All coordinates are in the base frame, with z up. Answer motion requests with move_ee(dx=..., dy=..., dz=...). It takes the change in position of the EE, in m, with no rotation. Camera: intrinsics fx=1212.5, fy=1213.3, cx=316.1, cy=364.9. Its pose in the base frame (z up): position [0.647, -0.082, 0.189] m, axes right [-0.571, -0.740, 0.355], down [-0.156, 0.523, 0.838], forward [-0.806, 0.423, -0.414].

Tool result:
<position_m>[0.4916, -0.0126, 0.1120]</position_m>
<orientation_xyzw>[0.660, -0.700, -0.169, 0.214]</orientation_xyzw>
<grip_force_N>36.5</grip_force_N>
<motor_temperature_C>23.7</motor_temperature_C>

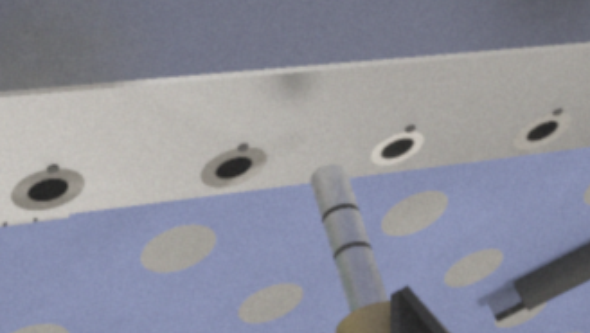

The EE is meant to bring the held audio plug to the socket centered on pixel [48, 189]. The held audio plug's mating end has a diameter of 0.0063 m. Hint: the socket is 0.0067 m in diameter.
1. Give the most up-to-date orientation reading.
[0.660, -0.700, -0.169, 0.214]
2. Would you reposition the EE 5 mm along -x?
move_ee(dx=-0.0050, dy=0.0000, dz=0.0000)
